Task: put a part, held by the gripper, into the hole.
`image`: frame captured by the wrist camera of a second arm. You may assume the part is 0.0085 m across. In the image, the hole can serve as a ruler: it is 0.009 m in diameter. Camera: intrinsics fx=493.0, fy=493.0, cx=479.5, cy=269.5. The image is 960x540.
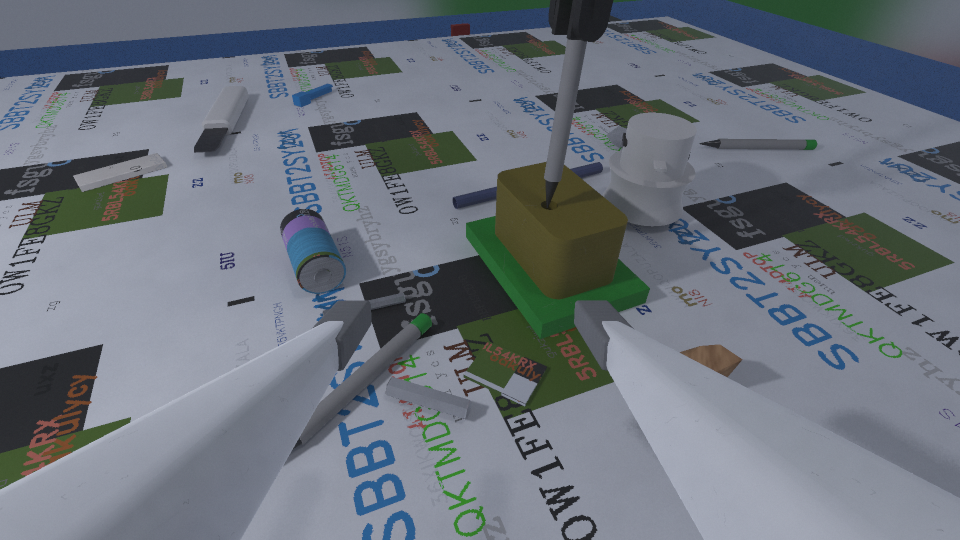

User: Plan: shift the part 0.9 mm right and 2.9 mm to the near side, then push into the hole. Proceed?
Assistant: No. That move goes the wrong way. Tilt the part's back end 2.8° left and 6.9° to the near side, pivoting on its lower end. Shift the part 0.9 mm right and 2.9 mm to the far side. Then guide it straight in.
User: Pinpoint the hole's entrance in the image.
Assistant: (549, 205)
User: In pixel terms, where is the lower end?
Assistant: (547, 207)
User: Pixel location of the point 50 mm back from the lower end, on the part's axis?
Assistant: (564, 109)
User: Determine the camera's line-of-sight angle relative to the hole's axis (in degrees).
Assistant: 58.3°
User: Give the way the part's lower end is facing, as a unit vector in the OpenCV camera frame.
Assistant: [-0.09, 0.83, 0.55]
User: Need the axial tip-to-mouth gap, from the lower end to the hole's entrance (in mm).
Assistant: 0.2 mm
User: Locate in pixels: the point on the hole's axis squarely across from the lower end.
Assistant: (549, 204)
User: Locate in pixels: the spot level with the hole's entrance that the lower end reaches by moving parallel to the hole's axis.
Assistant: (547, 207)
